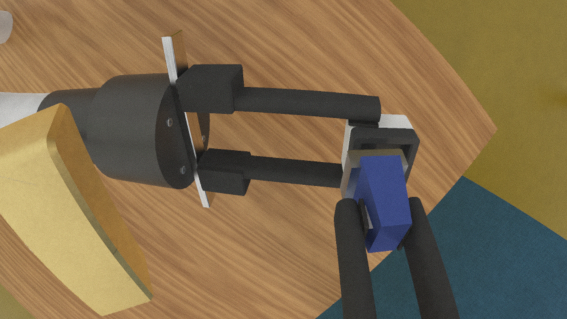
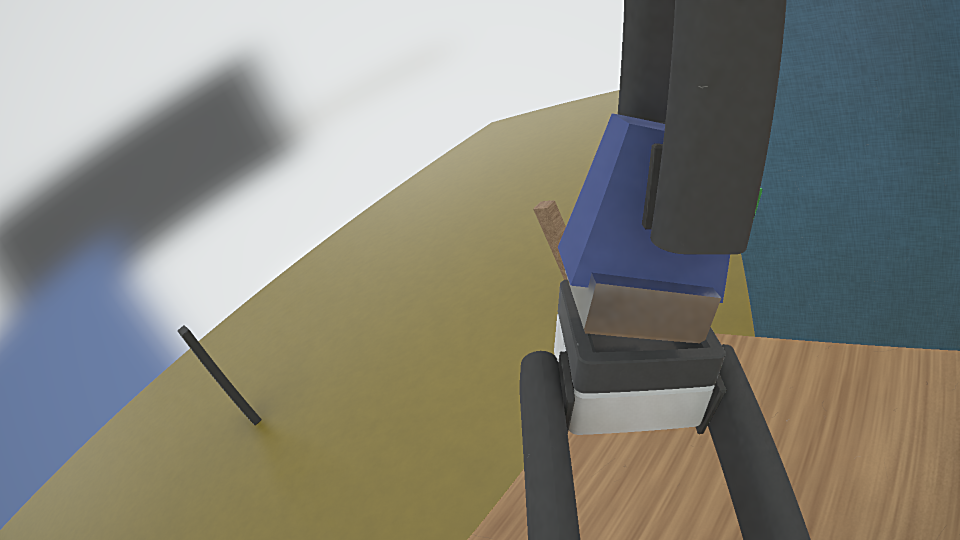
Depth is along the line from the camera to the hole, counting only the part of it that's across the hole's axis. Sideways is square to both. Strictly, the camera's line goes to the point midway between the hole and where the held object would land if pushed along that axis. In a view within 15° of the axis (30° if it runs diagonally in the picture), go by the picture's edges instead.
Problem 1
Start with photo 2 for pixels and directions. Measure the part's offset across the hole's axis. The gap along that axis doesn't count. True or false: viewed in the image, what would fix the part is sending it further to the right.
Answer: True

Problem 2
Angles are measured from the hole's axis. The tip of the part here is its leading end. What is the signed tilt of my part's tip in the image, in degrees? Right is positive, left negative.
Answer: -6°

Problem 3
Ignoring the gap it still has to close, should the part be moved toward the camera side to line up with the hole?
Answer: No

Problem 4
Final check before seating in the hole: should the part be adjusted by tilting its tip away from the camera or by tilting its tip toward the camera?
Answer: It should be adjusted by tilting its tip 6° away from the camera.

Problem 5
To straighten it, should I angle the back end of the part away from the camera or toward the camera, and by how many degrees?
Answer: Toward the camera, 6 degrees
